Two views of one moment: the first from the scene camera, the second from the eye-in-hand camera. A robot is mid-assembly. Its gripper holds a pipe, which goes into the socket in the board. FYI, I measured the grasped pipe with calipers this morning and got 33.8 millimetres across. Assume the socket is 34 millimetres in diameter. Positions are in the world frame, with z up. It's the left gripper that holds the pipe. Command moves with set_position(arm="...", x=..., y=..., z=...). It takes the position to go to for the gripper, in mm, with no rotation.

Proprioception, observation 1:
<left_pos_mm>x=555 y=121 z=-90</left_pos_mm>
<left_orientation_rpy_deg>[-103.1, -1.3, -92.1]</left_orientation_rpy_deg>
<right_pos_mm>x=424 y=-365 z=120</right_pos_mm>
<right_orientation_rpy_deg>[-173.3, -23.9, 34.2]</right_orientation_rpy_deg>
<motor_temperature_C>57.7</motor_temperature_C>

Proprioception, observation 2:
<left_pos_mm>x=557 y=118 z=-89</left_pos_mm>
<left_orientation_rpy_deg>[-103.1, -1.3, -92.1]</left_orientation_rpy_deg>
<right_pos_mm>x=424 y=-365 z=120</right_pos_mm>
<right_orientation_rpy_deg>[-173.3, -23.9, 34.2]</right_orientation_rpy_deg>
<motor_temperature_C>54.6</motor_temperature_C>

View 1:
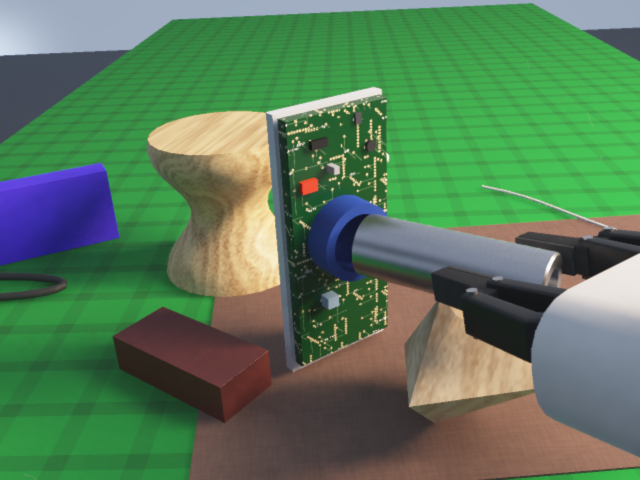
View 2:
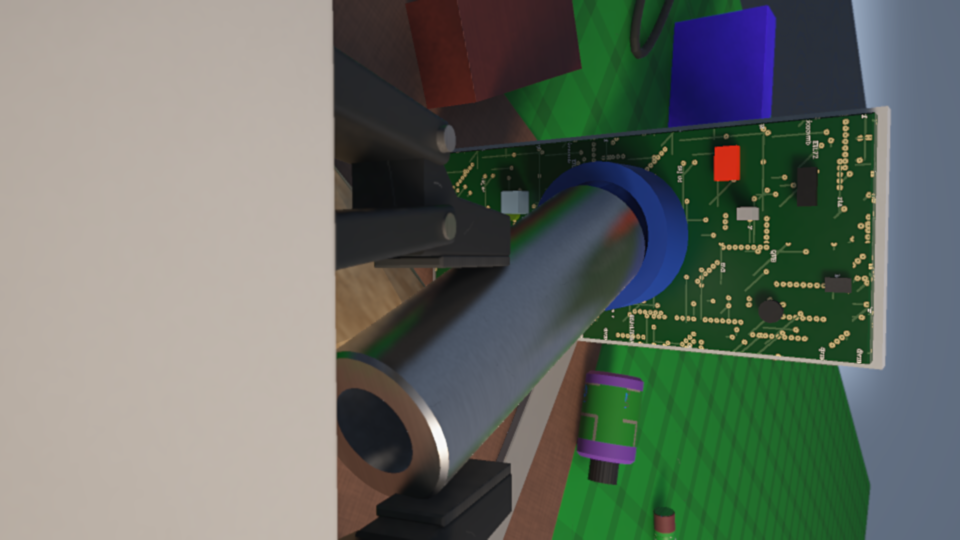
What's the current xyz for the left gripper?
x=557 y=118 z=-89
